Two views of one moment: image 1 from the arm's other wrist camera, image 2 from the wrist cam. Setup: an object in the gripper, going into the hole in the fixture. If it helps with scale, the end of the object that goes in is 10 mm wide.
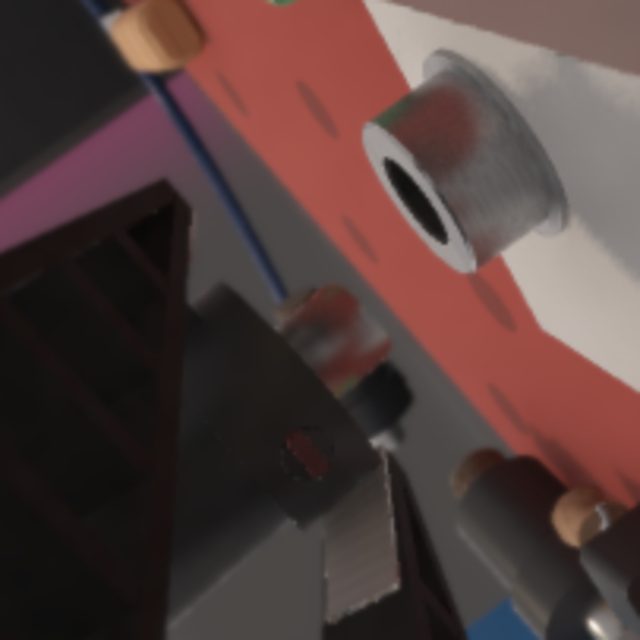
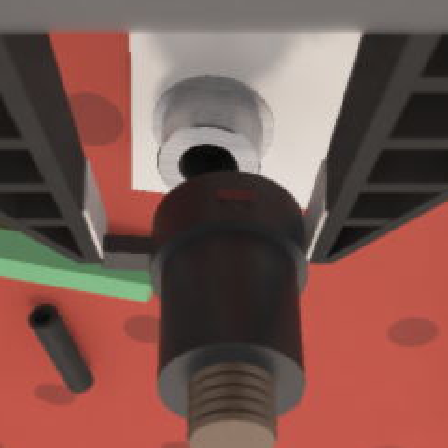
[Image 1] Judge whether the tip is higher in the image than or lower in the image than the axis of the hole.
Lower
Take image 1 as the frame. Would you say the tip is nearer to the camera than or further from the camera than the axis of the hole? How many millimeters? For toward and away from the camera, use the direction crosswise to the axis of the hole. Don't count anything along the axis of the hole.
3.9 mm nearer
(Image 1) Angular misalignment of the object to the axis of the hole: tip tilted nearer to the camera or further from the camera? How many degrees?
0°
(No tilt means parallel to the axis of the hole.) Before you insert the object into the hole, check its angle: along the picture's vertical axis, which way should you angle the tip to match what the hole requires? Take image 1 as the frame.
Down
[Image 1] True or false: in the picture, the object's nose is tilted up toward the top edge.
True
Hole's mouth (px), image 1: (415, 201)
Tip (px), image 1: (363, 314)
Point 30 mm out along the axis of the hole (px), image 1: (190, 363)
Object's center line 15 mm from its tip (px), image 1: (256, 409)
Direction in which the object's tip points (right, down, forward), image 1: [0.75, -0.66, 0.06]
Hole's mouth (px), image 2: (208, 167)
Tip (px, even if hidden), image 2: (227, 192)
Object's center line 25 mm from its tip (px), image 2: (229, 302)
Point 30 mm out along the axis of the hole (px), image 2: (193, 292)
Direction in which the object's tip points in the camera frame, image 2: [0.00, -0.84, 0.54]
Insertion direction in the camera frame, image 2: [0.08, -0.86, 0.50]
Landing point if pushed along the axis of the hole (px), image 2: (232, 143)
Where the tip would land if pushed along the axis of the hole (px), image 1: (458, 245)
